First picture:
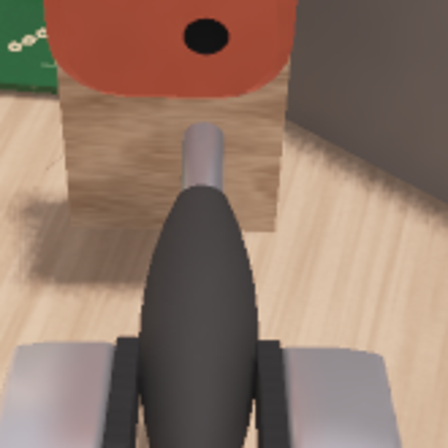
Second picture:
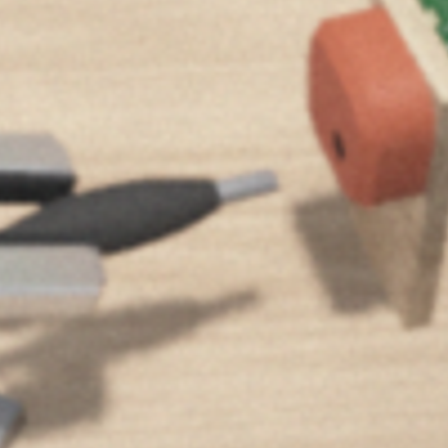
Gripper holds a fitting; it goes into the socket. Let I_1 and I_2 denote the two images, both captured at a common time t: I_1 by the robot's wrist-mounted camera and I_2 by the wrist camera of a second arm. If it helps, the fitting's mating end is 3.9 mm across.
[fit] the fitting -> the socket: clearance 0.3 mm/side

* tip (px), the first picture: (203, 136)
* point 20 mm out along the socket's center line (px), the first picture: (202, 186)

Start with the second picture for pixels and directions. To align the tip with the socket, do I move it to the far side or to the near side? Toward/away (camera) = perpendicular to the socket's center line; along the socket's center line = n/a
near side

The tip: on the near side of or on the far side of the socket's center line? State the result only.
far side
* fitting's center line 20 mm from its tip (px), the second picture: (138, 213)

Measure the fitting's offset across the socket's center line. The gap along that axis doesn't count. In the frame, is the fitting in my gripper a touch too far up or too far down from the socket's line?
down

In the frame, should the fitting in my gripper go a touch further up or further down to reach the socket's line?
up
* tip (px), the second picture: (275, 179)
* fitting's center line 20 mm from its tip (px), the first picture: (199, 301)
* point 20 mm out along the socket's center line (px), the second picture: (202, 177)
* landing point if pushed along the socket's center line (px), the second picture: (337, 164)
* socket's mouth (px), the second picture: (338, 145)
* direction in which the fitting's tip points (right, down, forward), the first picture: [0.01, -0.77, 0.63]
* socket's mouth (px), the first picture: (206, 36)
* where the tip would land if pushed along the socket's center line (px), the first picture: (205, 71)

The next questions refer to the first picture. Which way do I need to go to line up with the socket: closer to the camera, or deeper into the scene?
Closer to the camera.

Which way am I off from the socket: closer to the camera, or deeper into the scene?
Deeper into the scene.
